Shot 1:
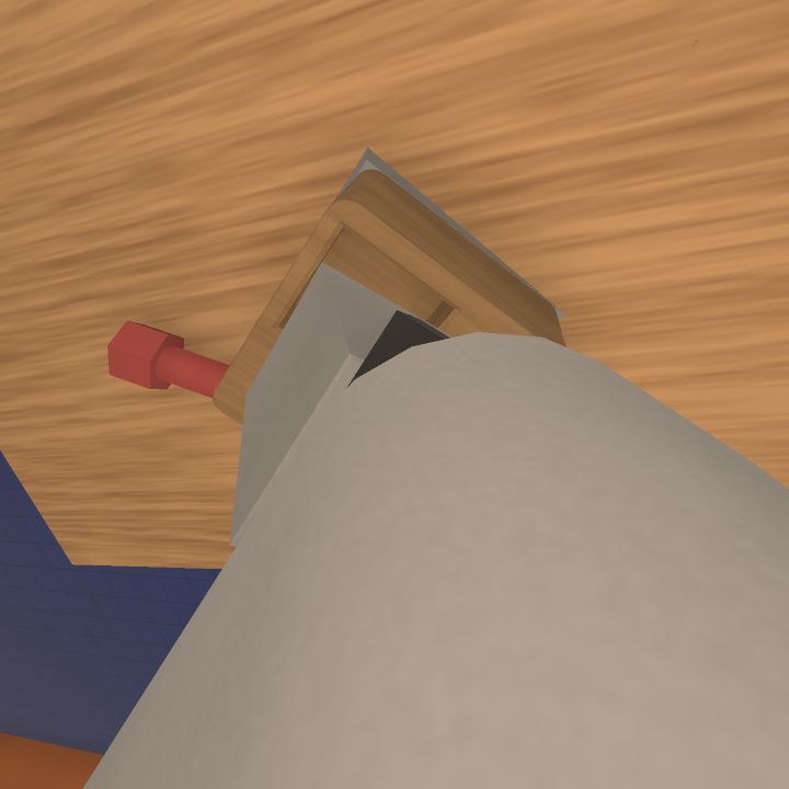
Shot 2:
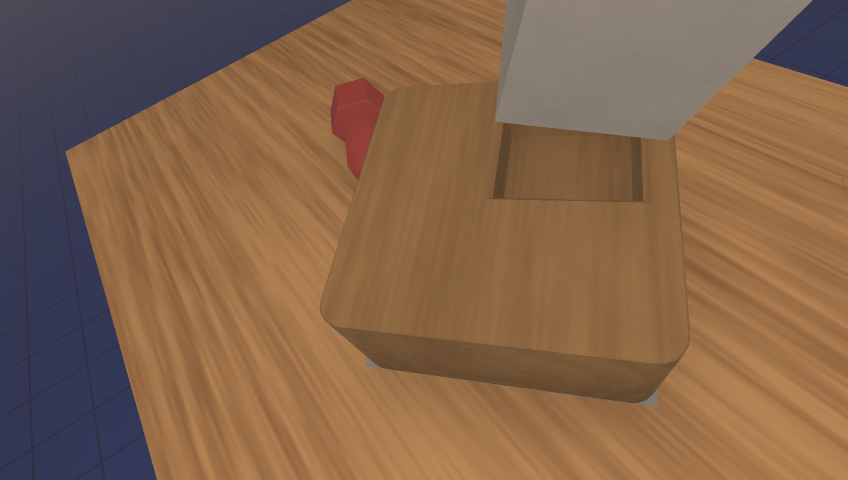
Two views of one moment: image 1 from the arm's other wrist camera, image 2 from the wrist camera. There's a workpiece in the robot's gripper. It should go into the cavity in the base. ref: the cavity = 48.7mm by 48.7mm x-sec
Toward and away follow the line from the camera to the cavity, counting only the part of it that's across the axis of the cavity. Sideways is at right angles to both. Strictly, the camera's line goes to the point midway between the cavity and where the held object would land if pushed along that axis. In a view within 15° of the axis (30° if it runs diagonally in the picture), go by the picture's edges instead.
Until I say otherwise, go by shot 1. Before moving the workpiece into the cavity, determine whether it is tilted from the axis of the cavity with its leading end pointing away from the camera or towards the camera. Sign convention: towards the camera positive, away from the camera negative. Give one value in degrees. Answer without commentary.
-13
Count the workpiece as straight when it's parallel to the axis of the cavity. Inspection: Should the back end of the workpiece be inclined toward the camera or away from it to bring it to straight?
The back end should be inclined 13° away from the camera.
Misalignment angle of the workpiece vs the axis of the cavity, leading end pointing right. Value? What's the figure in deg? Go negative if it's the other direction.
-15
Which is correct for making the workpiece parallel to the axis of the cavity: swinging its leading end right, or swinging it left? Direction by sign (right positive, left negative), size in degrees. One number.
15
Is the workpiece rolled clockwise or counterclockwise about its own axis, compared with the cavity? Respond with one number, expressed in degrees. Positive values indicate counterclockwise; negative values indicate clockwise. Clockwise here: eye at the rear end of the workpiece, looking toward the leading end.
2
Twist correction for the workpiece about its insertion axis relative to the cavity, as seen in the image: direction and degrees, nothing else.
clockwise 2°
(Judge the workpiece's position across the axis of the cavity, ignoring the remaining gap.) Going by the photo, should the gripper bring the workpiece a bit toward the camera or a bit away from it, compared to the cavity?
A bit away from the camera, 3.2 mm.
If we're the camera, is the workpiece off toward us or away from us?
toward us
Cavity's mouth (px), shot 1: [362, 320]
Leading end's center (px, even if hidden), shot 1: [350, 364]
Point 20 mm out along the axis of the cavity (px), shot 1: [351, 345]
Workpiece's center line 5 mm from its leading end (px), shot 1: [352, 371]
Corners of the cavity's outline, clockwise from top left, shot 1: [342, 228], [454, 311], [379, 396], [276, 328]
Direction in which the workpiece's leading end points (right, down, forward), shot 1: [-0.19, -0.46, 0.87]
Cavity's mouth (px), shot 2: [567, 139]
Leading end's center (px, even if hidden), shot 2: [583, 59]
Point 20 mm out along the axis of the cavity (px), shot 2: [569, 98]
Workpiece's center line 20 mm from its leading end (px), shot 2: [608, 7]
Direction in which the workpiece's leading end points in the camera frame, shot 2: [0.01, 0.27, 0.96]
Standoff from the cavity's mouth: 36.1 mm
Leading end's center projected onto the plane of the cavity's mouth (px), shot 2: [578, 142]
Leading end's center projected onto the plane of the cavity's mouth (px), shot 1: [370, 315]
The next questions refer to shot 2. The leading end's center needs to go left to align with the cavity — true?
Yes
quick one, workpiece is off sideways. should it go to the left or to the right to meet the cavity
to the left
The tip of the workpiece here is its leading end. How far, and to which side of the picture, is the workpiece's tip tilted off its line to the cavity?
15° to the left
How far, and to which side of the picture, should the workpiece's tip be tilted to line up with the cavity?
15° to the right
